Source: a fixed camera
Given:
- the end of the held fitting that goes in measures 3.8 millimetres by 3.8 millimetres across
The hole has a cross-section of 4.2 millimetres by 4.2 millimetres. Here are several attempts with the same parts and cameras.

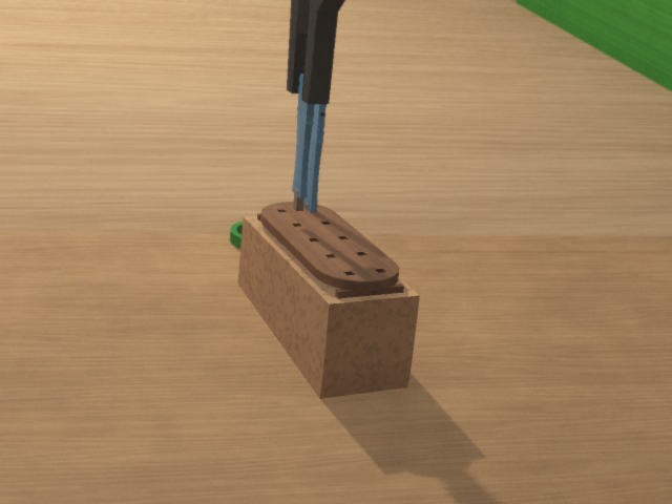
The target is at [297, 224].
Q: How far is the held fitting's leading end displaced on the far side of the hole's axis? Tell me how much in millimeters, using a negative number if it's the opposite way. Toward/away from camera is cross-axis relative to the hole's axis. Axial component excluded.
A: 0.0
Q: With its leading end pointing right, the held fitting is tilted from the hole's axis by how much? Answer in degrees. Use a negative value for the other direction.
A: 0

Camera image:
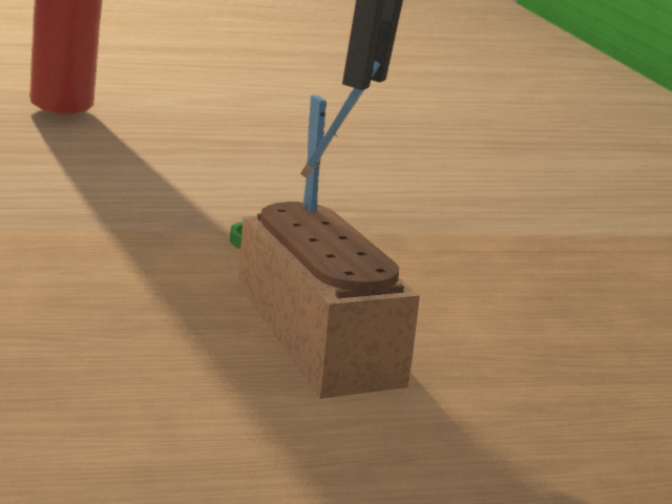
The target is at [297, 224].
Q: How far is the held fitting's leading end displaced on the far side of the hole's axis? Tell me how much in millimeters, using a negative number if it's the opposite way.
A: 3.8
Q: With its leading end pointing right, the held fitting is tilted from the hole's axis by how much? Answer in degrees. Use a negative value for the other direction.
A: -25

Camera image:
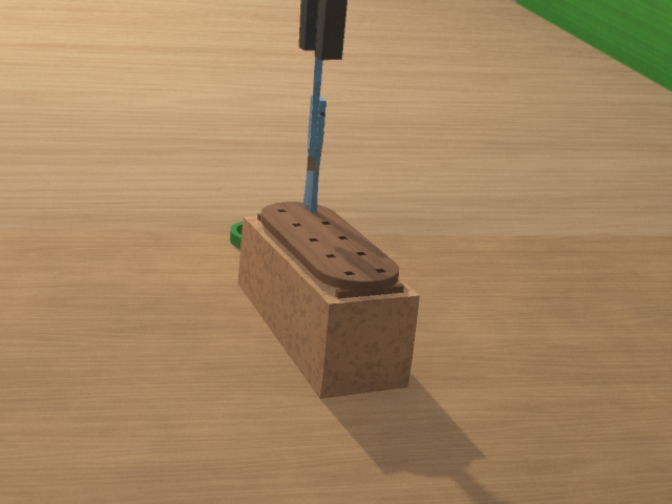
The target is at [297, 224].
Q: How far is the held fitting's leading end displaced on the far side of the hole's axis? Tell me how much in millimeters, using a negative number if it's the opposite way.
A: -1.0
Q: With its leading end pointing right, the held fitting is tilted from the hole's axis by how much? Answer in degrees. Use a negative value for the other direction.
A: 0

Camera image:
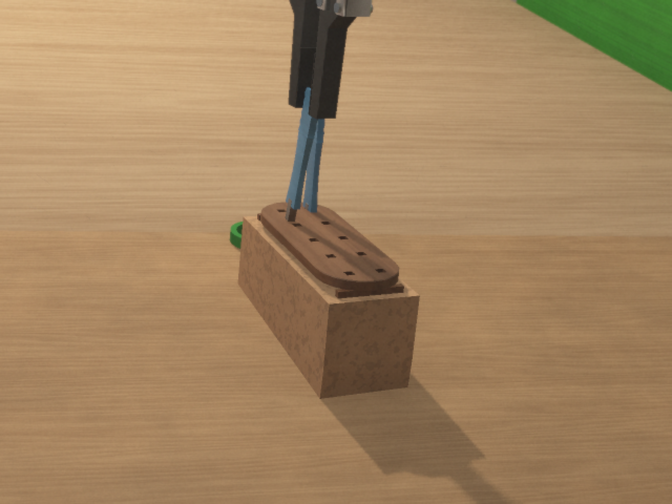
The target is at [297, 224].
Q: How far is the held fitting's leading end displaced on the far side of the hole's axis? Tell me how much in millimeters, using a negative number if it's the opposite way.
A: 5.2
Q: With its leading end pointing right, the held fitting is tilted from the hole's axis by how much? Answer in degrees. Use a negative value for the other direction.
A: -6

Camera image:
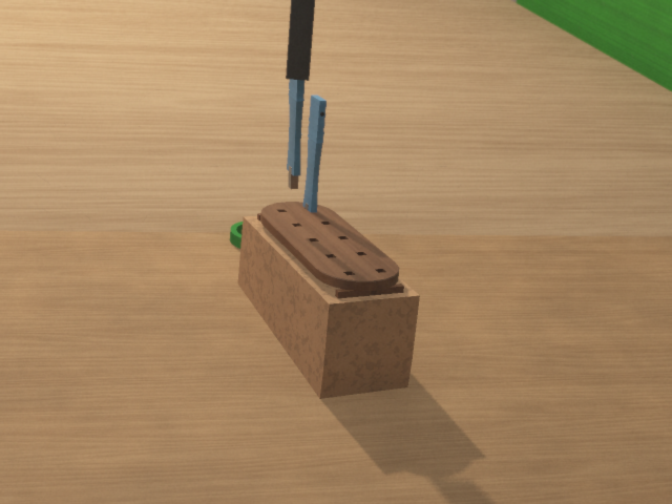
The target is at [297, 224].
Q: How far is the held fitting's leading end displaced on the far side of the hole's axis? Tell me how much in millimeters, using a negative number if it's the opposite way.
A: -1.4
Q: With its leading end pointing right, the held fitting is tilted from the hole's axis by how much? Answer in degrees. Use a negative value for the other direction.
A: 2

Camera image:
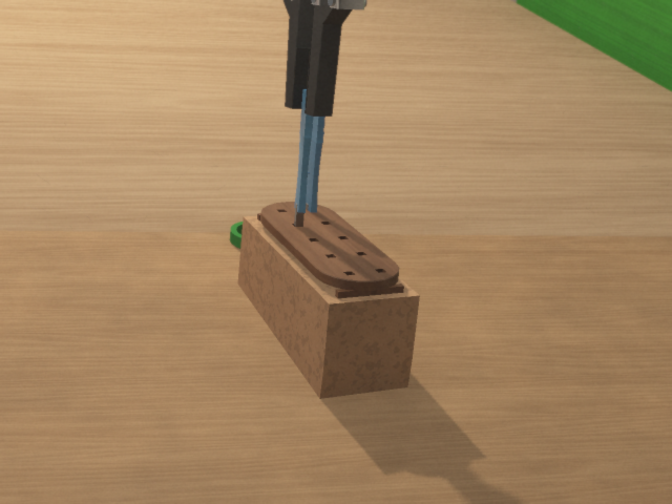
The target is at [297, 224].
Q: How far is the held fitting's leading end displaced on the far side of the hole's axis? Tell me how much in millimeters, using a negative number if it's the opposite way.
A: -2.0
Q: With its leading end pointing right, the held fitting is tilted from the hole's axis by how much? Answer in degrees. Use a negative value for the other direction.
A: 0

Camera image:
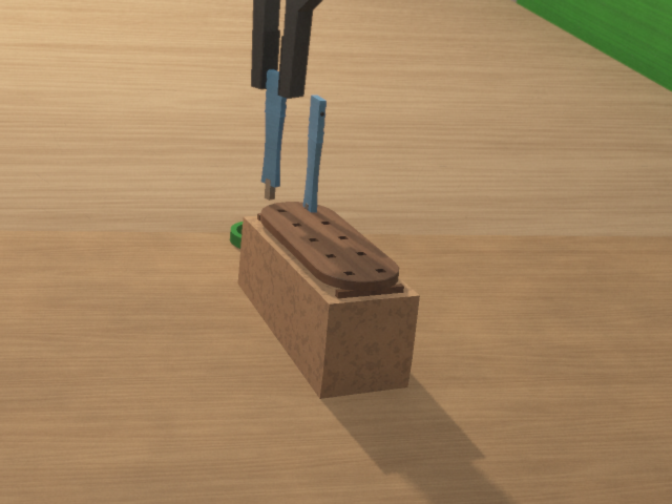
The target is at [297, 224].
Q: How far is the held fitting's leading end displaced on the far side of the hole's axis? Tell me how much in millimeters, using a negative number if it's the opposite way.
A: 31.1
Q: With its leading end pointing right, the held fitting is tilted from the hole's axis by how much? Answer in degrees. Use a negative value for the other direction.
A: 0

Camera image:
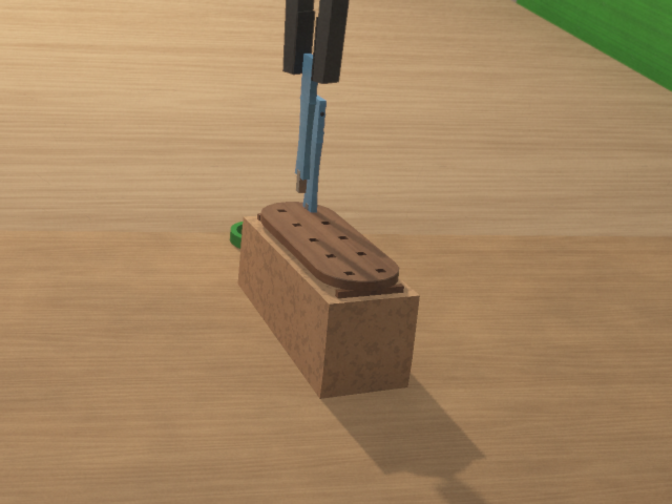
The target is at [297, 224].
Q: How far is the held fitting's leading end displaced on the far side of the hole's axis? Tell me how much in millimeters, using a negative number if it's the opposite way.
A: -2.9
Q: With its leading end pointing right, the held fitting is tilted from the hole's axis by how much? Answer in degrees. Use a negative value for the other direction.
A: 0
